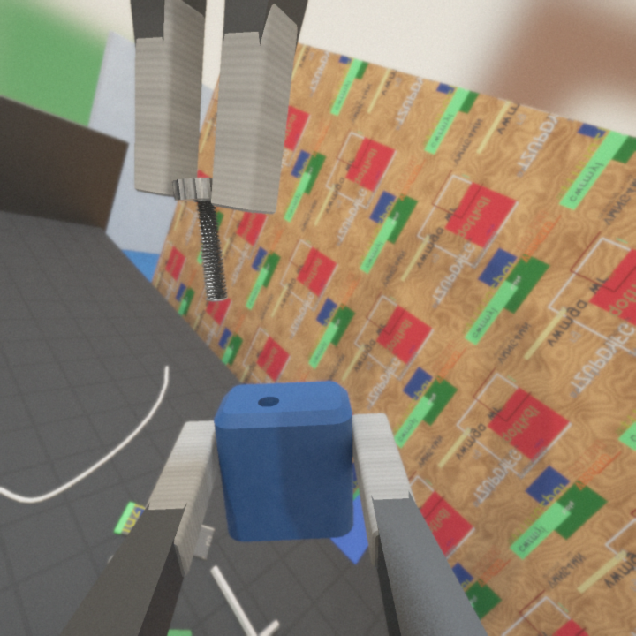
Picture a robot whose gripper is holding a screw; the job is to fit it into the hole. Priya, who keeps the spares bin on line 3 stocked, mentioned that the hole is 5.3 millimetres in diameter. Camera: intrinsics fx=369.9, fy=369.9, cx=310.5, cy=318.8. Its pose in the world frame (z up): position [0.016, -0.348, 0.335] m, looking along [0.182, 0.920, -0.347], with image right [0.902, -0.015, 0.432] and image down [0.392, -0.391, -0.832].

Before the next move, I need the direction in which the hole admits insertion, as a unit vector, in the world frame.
[0.46, -0.13, -0.88]
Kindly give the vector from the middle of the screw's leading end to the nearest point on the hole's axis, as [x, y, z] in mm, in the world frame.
[8.1, 3.1, 3.8]
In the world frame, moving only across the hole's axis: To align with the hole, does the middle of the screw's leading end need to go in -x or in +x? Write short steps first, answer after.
Move right ≈ 9.4 mm, along [0.88, 0.19, 0.44]
Move away from the camera ≈ 1.3 mm, along [-0.11, 0.97, -0.20]
x: 9.4 × 0.88 + 1.3 × -0.11 = 8.1 mm
Answer: +x
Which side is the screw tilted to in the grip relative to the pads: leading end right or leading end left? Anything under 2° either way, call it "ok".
right
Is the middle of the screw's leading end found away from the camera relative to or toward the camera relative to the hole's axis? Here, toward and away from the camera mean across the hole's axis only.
toward
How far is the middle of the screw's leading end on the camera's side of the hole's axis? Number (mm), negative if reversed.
1.3
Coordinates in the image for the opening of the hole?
(268, 401)
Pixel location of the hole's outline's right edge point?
(279, 400)
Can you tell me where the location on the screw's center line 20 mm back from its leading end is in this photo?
(206, 202)
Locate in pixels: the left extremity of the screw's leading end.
(205, 300)
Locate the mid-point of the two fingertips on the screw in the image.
(202, 202)
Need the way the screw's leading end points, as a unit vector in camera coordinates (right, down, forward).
[0.04, 0.96, 0.27]
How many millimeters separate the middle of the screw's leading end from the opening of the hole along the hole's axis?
26.8 mm
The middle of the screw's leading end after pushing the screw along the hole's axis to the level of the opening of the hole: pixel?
(229, 409)
